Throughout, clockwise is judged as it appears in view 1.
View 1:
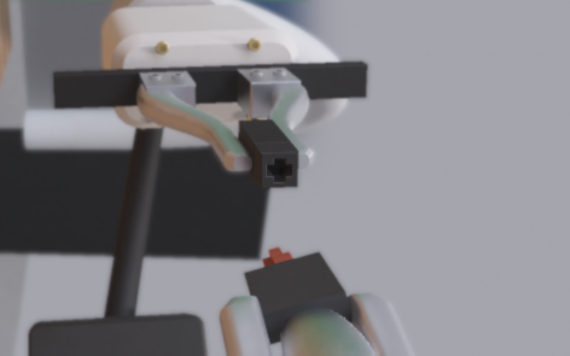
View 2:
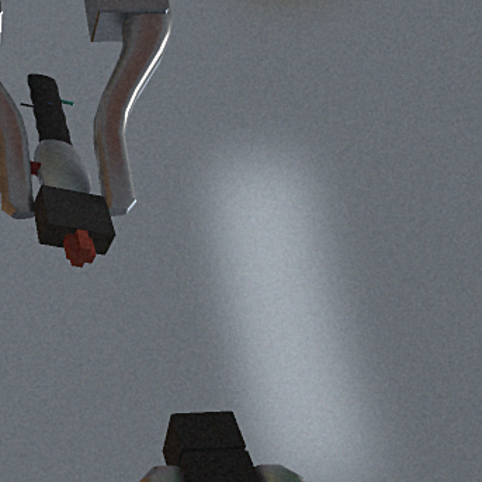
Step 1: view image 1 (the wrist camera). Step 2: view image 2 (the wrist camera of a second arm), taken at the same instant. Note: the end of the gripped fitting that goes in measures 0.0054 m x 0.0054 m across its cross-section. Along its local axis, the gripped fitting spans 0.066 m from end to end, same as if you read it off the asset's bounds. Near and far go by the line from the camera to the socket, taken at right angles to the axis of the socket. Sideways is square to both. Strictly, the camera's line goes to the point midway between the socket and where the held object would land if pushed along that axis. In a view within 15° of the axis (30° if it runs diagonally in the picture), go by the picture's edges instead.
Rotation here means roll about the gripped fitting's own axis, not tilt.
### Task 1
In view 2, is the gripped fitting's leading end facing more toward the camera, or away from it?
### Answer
toward
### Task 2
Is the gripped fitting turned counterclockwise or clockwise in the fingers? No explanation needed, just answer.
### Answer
counterclockwise
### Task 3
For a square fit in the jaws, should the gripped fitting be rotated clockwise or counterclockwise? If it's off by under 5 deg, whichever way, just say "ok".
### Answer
clockwise
